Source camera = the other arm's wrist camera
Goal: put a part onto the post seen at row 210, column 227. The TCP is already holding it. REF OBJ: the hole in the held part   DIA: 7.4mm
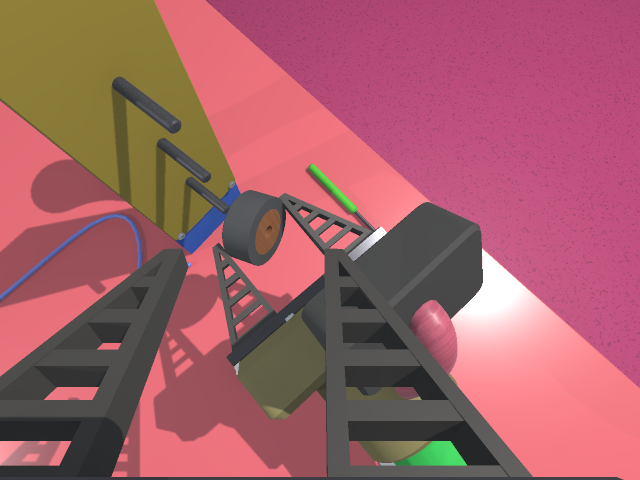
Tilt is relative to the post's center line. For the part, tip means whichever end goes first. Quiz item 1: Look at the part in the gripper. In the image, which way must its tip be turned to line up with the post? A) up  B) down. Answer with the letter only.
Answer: A
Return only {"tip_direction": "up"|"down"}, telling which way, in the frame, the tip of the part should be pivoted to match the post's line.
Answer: {"tip_direction": "up"}
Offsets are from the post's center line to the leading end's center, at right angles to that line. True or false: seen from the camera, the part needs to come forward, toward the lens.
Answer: False
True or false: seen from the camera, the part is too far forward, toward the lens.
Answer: True
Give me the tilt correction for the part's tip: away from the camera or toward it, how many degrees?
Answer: Toward the camera, 11°
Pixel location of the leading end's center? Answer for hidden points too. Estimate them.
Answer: [243, 223]
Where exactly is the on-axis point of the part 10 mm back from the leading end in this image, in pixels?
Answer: [258, 228]
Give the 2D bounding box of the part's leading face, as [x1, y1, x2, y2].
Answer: [221, 189, 262, 256]
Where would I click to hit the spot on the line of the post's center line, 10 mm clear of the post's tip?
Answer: [238, 220]
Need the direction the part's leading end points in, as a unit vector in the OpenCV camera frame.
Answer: [-0.91, -0.29, 0.31]
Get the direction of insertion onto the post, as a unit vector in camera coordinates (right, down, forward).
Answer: [-0.78, -0.60, 0.18]
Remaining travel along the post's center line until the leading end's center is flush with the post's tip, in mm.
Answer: 23 mm
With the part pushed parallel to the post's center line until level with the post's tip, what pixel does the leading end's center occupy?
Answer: [214, 200]
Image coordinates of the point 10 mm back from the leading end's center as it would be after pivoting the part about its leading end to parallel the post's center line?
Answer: [256, 234]
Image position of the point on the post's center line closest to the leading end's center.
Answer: [253, 232]
